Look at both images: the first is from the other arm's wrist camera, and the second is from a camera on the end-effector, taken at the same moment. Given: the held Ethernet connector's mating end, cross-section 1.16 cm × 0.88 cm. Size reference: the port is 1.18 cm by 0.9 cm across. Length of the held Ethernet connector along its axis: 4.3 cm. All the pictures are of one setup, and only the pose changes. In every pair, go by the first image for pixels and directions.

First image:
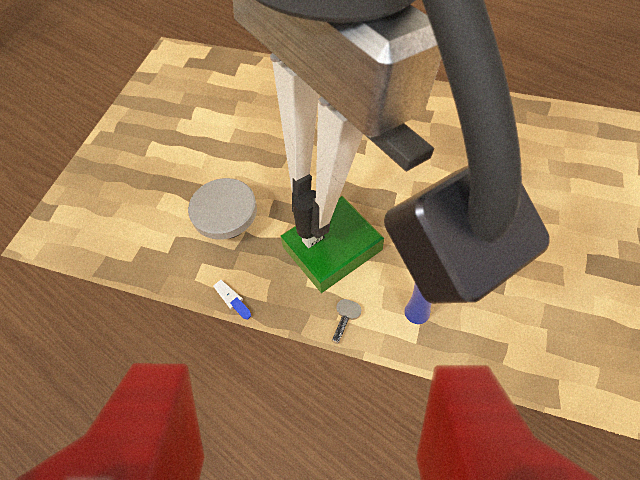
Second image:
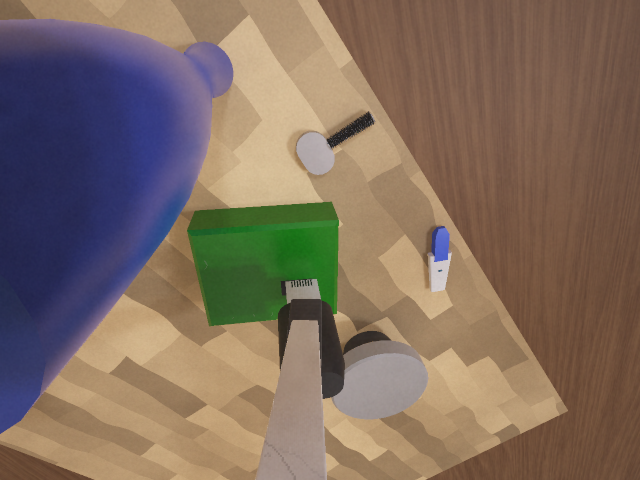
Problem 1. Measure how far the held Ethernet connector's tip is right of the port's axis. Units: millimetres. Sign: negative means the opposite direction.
-1
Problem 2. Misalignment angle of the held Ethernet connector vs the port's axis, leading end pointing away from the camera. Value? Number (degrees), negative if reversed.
0
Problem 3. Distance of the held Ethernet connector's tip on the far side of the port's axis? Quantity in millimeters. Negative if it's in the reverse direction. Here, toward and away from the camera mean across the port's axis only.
-1
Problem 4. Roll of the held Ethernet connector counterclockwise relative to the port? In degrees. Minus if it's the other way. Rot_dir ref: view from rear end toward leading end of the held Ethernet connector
0
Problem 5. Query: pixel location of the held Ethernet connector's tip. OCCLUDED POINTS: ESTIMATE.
(312, 240)

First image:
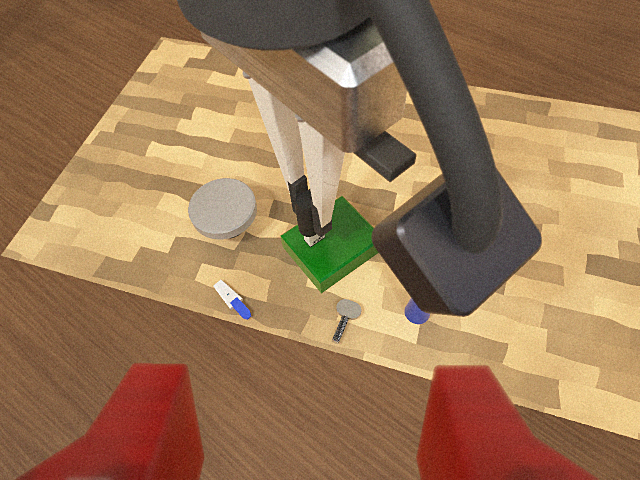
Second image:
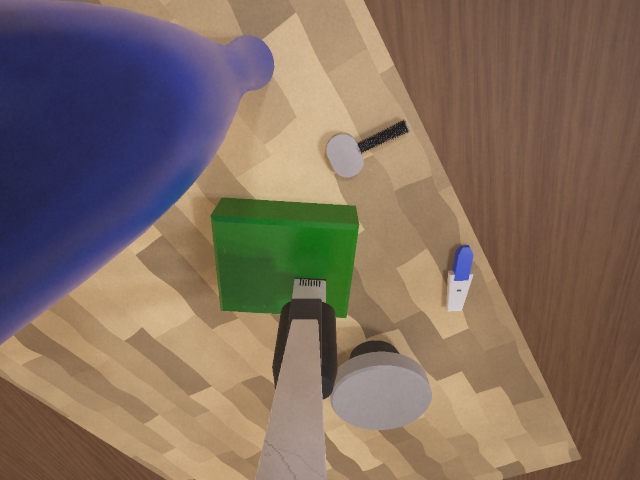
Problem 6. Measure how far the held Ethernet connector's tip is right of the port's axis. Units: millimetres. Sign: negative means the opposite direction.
0
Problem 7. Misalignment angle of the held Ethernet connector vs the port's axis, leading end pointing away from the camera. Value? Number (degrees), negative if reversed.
0
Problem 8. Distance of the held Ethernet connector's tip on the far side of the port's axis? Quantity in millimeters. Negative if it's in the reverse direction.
0
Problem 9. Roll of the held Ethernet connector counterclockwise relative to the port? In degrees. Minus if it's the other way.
0
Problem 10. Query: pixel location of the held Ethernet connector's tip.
(314, 238)

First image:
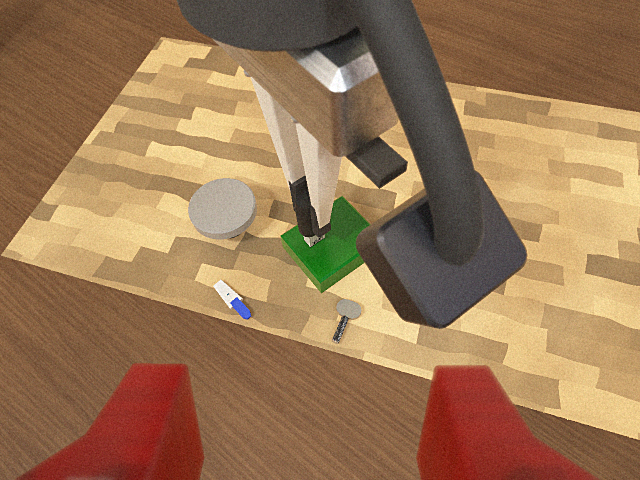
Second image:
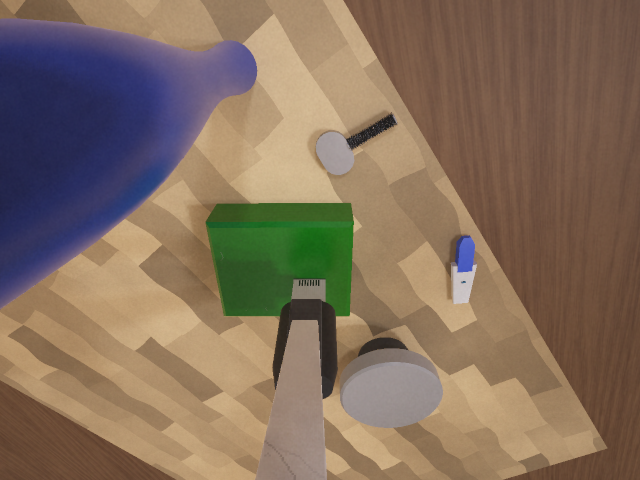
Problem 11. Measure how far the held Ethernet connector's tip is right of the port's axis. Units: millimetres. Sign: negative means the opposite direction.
0
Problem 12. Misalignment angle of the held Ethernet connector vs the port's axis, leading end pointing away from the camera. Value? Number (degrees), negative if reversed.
0
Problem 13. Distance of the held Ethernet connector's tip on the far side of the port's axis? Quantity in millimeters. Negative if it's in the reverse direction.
0
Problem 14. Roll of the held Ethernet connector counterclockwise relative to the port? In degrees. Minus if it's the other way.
0
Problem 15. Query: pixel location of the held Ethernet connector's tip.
(314, 238)

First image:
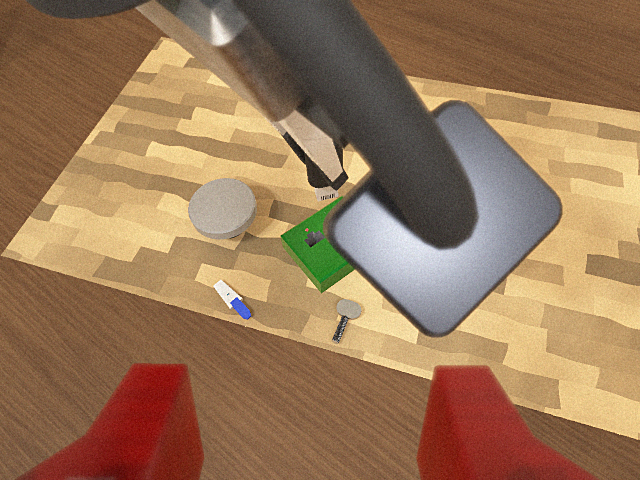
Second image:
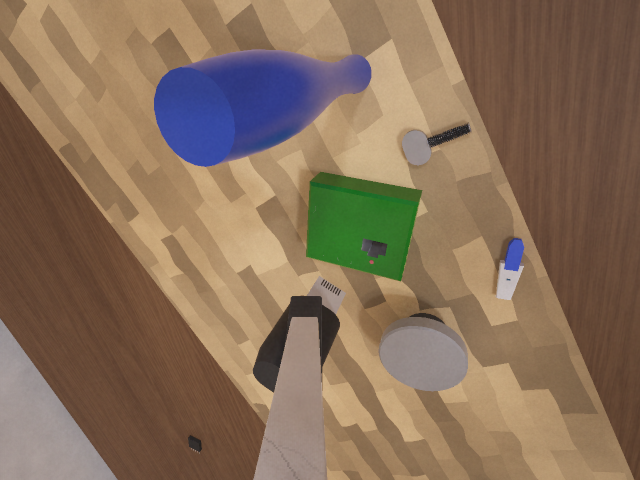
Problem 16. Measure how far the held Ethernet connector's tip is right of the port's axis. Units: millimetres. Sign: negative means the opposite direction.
9
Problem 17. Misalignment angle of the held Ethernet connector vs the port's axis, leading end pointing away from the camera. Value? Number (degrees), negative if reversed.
0
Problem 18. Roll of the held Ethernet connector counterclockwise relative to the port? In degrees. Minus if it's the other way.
-23
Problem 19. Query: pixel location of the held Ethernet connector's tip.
(326, 194)

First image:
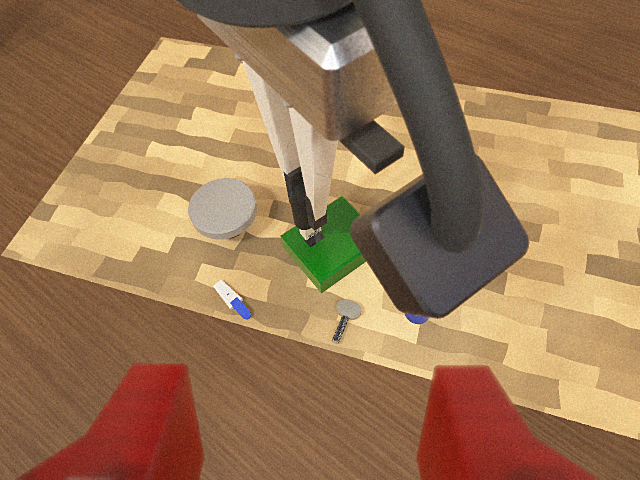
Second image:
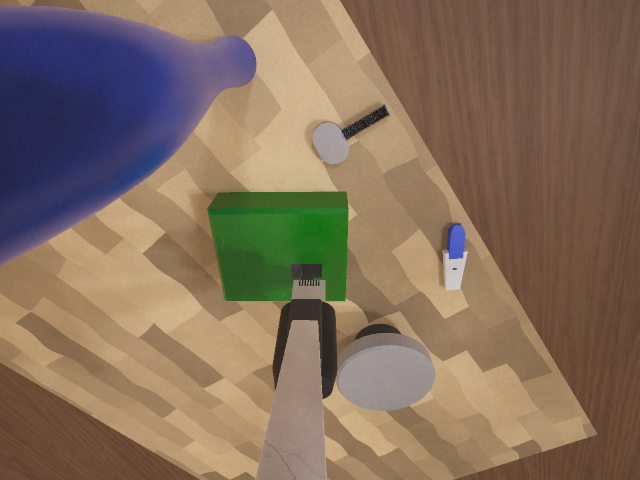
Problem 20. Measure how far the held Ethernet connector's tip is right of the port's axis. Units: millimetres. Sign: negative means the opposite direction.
-2
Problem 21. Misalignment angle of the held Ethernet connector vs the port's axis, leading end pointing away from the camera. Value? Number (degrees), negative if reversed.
0
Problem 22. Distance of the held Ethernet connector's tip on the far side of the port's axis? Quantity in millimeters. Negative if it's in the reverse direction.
1
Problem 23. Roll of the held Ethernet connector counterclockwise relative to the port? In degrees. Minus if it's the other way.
0
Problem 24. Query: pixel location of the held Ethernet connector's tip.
(310, 232)
